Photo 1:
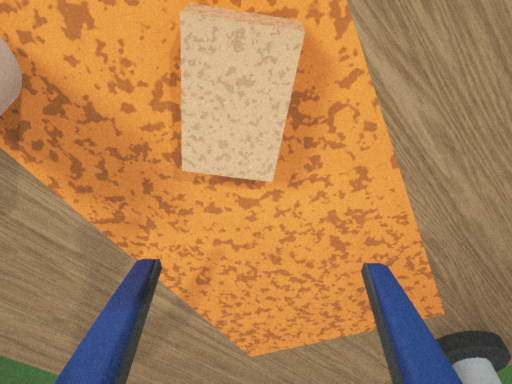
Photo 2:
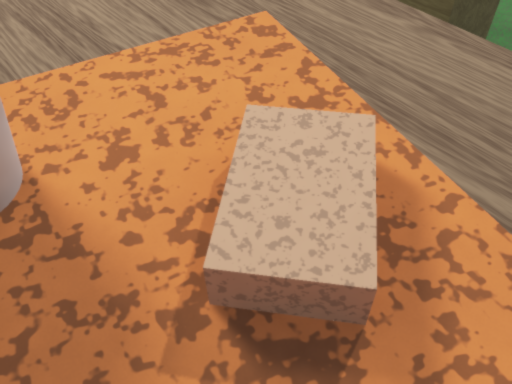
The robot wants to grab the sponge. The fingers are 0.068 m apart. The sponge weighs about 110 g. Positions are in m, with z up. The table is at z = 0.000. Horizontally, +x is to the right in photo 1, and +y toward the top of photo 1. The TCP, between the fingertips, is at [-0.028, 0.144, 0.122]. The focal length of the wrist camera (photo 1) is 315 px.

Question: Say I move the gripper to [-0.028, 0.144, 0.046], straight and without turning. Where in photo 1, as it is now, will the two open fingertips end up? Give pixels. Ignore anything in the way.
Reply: [198, 147] and [327, 148]

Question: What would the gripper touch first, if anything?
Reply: Nothing
